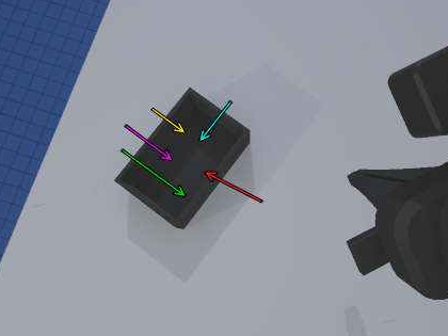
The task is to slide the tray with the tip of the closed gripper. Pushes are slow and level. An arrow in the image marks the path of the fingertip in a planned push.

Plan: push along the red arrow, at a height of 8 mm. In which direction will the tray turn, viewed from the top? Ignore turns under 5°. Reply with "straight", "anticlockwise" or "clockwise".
straight

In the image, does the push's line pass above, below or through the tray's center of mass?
Through it

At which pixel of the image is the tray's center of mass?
[187, 161]

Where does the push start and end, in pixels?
From [261, 201] to [206, 172]
